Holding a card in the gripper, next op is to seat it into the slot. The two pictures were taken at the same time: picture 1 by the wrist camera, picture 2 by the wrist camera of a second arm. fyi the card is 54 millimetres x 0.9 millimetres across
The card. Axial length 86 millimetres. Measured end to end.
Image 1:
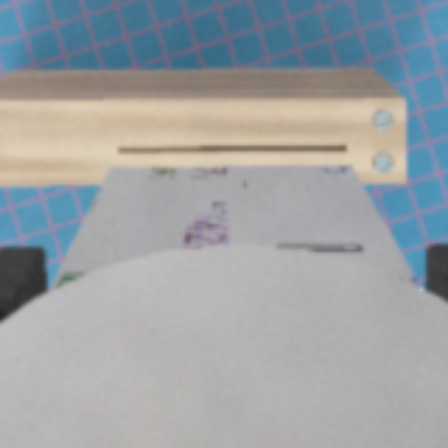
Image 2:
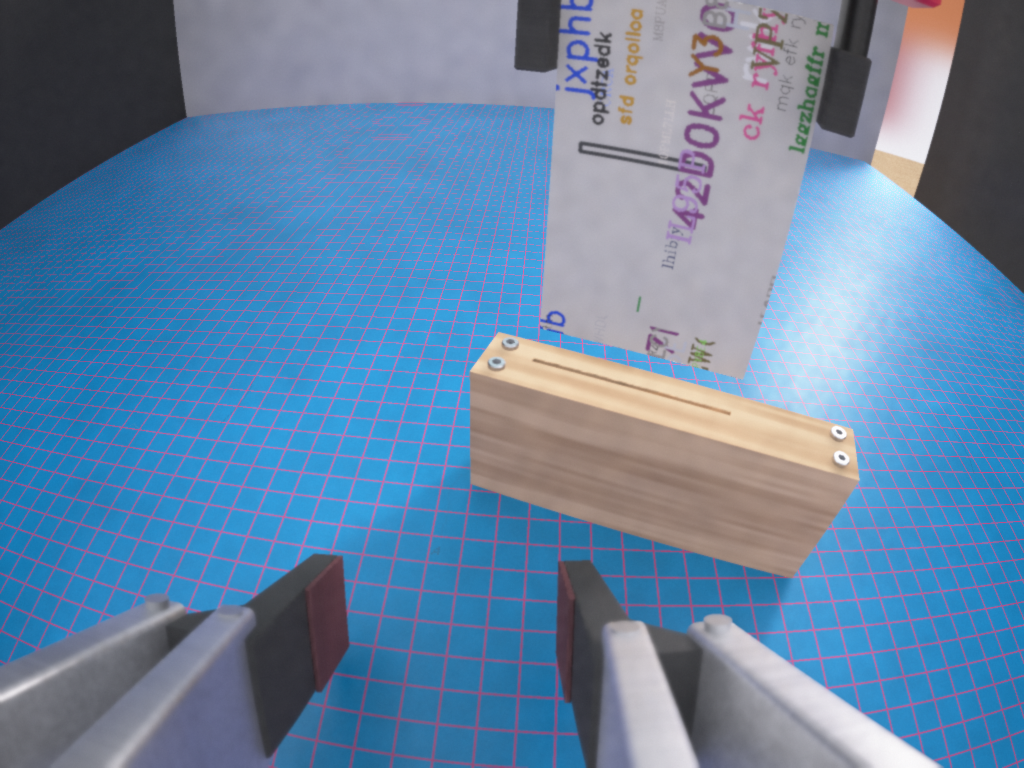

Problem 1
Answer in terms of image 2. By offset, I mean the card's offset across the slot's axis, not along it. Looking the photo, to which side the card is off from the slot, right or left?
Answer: Right
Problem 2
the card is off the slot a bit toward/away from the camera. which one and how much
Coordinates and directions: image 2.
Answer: away, 1.6 mm
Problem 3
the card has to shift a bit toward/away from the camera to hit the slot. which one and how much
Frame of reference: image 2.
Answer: toward, 1.6 mm
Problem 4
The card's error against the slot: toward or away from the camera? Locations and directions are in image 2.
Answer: Away
